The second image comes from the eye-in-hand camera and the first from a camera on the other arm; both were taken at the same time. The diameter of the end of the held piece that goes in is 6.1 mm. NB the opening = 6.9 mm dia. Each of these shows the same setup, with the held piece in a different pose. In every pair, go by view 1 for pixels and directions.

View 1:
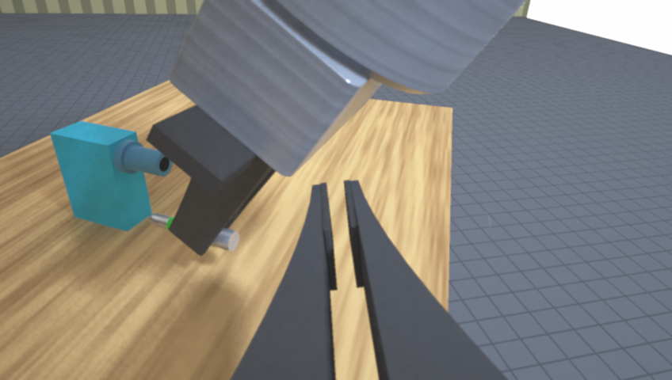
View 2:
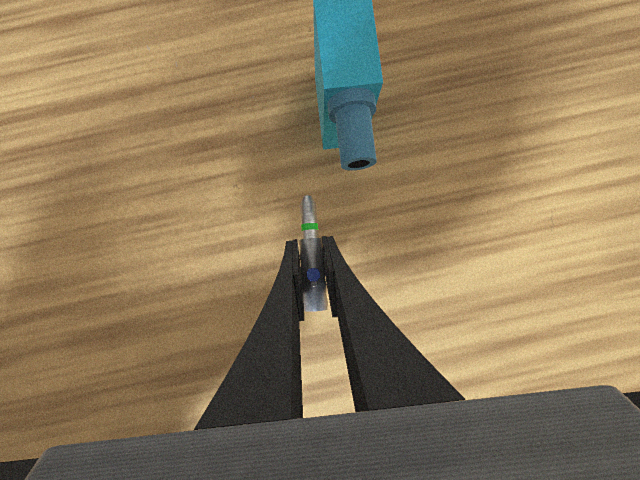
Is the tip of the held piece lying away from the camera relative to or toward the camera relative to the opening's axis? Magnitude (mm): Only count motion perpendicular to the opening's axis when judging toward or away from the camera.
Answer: Toward, 4 mm
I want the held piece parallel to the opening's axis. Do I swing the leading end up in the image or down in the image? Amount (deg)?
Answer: Down, 1 deg
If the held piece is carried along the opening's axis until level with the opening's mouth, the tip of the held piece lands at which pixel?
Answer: [144, 216]

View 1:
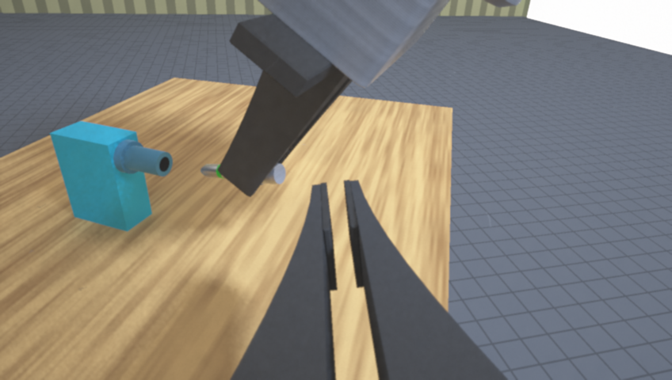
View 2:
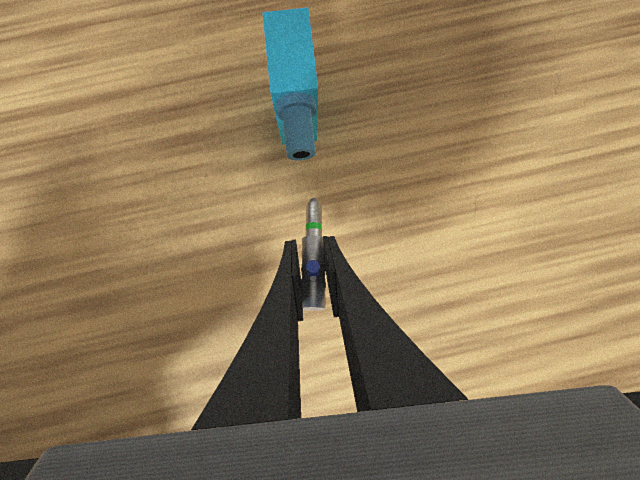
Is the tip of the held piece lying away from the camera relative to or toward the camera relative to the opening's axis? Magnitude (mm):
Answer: Away, 3 mm
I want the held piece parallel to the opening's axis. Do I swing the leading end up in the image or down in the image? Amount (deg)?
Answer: Up, 7 deg
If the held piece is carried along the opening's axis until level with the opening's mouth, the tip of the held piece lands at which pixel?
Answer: [168, 163]

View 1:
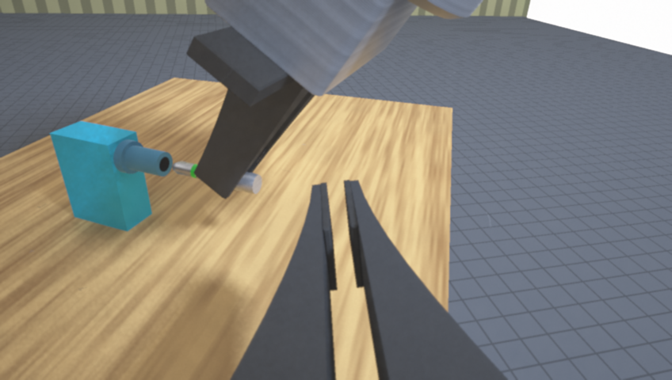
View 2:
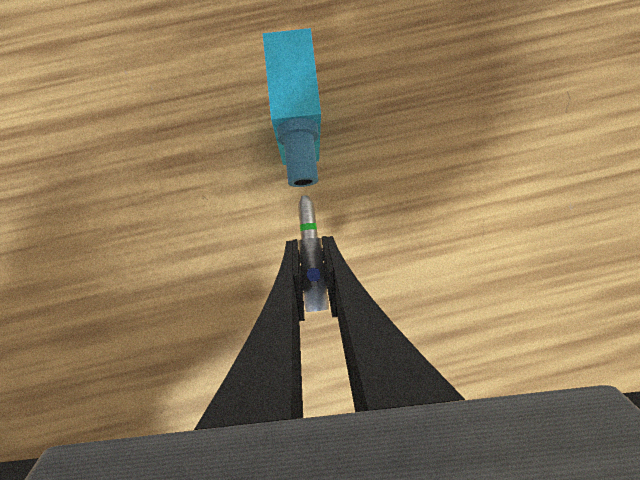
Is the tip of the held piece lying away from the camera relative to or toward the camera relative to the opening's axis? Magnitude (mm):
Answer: 0 mm
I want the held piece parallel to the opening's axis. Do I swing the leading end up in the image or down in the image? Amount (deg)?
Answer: 0 deg
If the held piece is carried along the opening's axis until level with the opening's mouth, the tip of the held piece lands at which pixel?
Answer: [164, 164]

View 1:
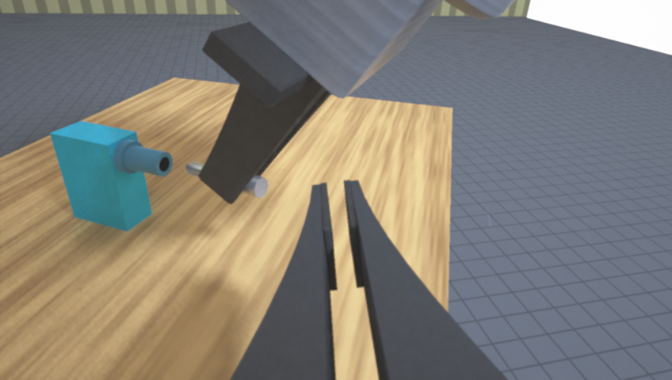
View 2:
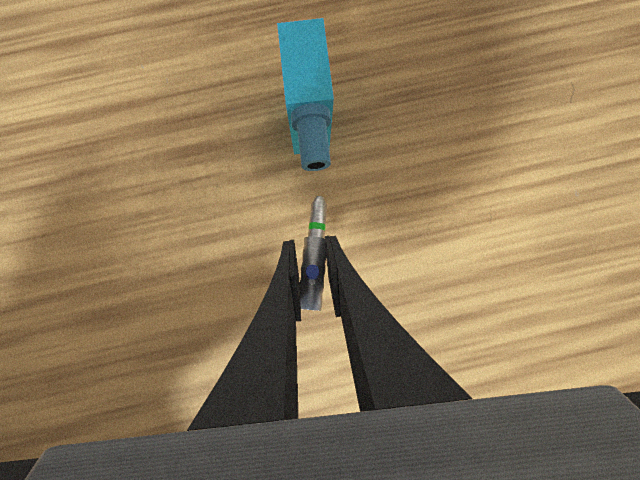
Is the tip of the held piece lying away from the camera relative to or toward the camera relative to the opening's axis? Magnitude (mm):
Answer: Toward, 1 mm
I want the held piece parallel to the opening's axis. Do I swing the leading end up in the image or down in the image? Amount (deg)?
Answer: Down, 3 deg
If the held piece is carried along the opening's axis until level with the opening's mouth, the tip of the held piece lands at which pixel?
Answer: [163, 161]

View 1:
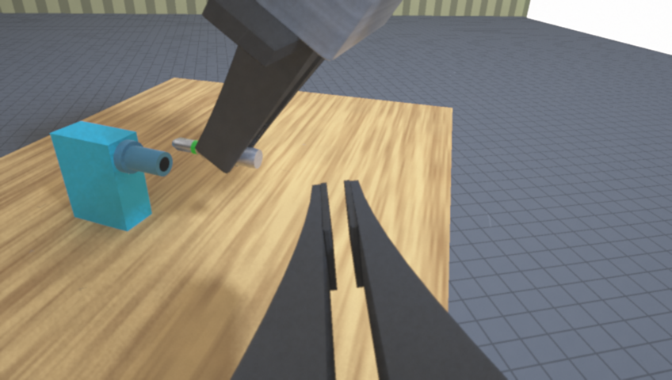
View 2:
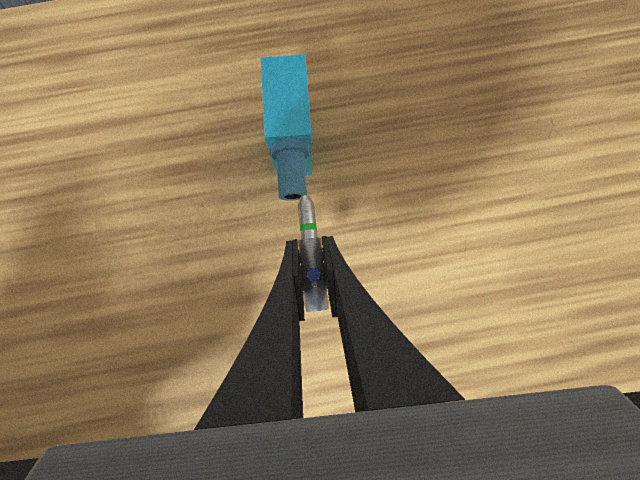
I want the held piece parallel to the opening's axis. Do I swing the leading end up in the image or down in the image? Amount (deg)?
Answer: 0 deg
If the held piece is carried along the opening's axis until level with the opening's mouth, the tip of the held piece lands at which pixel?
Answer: [168, 141]

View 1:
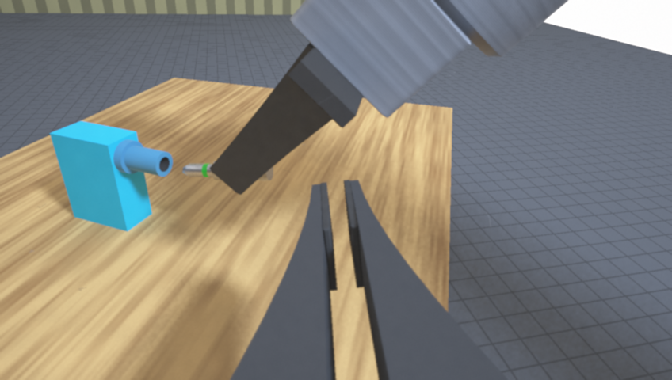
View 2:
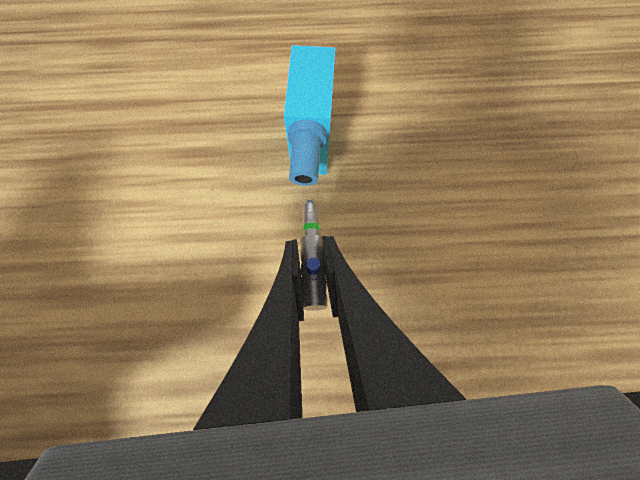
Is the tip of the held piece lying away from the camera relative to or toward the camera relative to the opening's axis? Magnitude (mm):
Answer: Away, 4 mm
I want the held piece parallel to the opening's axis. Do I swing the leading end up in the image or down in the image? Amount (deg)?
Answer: Up, 10 deg
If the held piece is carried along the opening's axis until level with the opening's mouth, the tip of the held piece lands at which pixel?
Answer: [169, 166]
